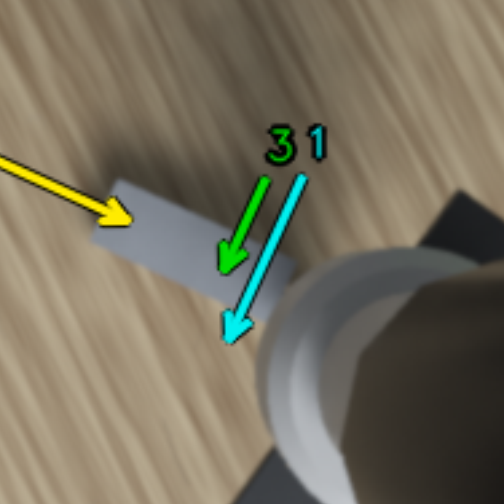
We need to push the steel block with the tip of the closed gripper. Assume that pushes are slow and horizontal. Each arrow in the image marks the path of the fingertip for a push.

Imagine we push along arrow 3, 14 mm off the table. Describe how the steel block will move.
It slides, and turns clockwise by about 25° (seen from above).

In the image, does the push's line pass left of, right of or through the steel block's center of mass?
Right of it

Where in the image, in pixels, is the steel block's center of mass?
(192, 251)

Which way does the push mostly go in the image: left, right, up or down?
down

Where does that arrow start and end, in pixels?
From (265, 180) to (224, 268)
